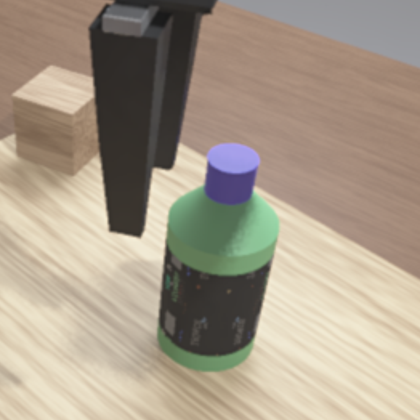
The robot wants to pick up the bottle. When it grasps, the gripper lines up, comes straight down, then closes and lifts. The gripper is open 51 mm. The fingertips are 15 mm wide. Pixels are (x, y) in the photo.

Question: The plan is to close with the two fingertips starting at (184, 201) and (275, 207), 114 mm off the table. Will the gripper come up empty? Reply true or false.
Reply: false
